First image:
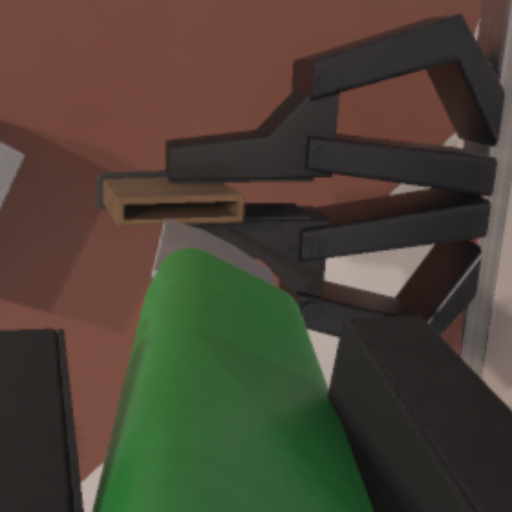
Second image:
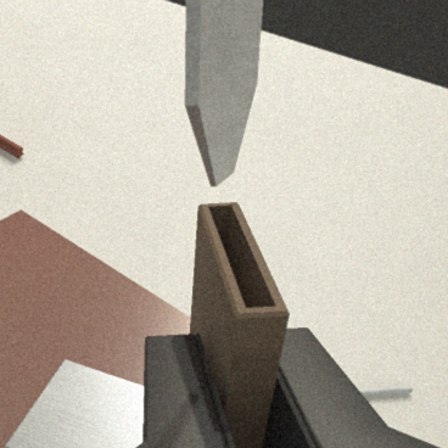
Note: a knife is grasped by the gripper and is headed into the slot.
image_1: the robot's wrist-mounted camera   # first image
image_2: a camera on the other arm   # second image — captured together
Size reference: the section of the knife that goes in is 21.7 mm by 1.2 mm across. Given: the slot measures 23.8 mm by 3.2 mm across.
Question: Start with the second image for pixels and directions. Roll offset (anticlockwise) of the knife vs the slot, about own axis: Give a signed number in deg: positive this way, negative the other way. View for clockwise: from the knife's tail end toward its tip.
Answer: -26
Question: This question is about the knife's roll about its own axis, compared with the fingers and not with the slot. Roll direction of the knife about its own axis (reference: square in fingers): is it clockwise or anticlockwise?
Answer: Clockwise
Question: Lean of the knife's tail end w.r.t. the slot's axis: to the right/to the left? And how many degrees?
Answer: 3° left
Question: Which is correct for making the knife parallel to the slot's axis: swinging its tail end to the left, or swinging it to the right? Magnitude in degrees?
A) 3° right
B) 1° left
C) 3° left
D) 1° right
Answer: A
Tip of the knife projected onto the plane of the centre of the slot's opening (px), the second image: x=213, y=274
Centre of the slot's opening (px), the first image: x=180, y=210
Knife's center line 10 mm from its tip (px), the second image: x=227, y=68
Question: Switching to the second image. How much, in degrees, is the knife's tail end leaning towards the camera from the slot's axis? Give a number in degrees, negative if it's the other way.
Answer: -11
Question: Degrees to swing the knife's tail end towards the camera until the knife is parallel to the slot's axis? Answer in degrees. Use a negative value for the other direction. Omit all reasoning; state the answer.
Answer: 11
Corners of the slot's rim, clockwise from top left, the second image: x=208, y=206, x=231, y=205, x=276, y=306, x=245, y=308
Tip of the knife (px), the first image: x=216, y=238
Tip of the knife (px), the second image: x=222, y=179
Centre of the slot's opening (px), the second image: x=237, y=250
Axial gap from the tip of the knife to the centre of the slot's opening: 11.3 mm
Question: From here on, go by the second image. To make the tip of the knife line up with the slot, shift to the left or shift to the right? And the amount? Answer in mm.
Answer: 2.4 mm right
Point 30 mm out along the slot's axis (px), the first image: x=212, y=238
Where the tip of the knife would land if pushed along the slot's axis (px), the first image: x=204, y=228
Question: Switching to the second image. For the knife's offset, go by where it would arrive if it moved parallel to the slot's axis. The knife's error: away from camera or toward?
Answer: Toward the camera.
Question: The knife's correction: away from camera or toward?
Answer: Away from the camera.
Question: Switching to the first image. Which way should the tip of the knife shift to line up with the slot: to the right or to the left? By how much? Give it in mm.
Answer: 5.1 mm left
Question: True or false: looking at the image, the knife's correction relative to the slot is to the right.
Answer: False
